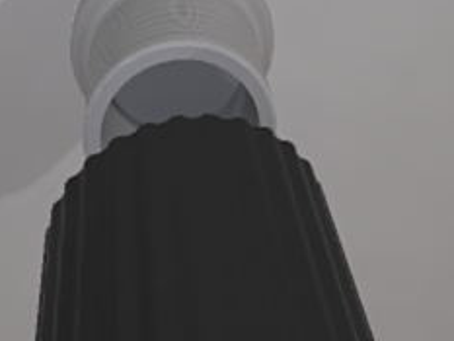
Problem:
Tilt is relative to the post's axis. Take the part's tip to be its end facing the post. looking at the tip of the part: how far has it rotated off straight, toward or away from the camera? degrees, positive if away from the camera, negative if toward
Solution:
-7°
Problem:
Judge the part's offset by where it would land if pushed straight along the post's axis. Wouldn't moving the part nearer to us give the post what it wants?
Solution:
Yes
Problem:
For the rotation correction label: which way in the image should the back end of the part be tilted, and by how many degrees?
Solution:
Left, 2°
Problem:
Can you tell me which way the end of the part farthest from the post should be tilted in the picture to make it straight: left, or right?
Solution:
Left
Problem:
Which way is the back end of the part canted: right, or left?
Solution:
It's canted right.
